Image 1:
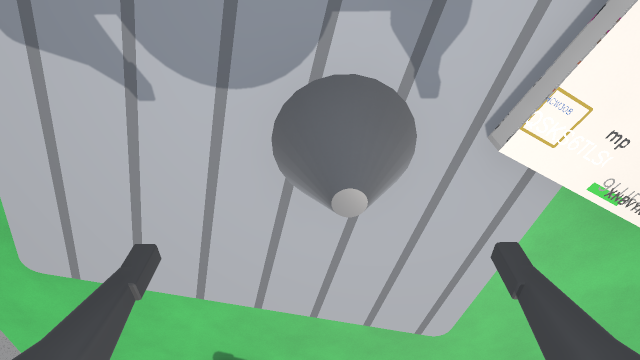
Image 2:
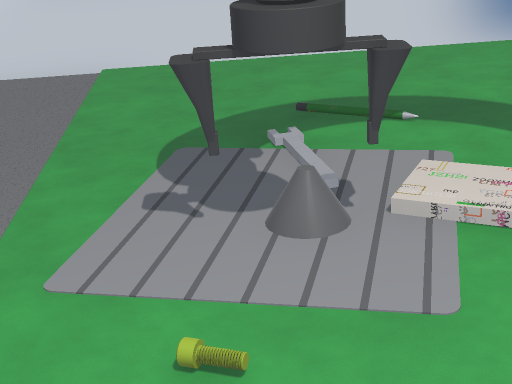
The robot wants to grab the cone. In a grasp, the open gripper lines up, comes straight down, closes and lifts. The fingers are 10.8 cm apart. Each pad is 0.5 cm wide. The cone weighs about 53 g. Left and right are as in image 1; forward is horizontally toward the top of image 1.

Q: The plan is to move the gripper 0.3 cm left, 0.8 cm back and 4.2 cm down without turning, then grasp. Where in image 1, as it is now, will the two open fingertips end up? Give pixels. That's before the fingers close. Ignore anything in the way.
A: (193, 195) and (441, 193)

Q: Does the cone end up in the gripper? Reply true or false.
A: false
